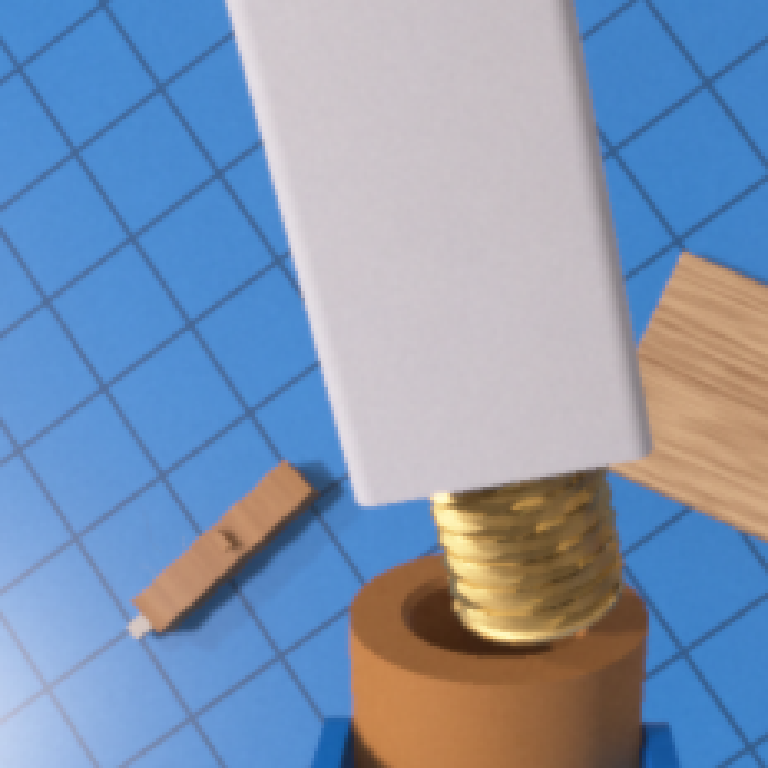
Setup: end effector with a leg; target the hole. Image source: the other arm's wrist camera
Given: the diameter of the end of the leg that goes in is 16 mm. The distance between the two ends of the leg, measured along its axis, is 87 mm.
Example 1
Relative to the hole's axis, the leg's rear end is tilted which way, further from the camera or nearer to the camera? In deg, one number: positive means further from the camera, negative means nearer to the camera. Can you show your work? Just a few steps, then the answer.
If it were straight, the leg would be seen about 64° from end-on
It's seen about 56° from end-on
Its rear end leans 64 - 56 = 8° nearer to the camera, so its leading end points further from the camera
So: -8

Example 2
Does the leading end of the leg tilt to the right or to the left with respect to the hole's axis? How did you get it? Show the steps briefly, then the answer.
Leading end at [541, 595]
30 mm back along its center line: [473, 283]
If it were straight, that would be at [551, 261]
The difference has a component of 77.0 px to the left
At about 12.61 px/mm, that's 77.0 / 12.61 = 6.1 mm
Its rear end leans asin(6.1 / 30) = 12° that way, so its leading end points to the right
So: Right

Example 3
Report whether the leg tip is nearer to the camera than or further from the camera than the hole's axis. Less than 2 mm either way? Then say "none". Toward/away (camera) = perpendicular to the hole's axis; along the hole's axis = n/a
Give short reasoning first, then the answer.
Leading end at [541, 595], hole at [498, 610]
Gap along the axis ≈ 4.3 mm
Pushed straight in, it lands at [540, 637]
Its miss has a component of 26.0 px nearer to the camera
Scale that way ≈ 4.89 px/mm
Offset = 26.0 / 4.89 = 5.3 mm
So: Nearer

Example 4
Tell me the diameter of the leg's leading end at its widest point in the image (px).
159 px

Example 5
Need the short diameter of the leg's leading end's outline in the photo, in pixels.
88 px

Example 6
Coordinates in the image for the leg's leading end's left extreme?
[463, 606]

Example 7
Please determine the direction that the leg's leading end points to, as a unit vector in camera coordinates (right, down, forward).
[0.20, 0.80, 0.56]

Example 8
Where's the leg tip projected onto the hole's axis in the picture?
[499, 569]

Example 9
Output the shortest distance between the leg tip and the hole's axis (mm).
6.6 mm
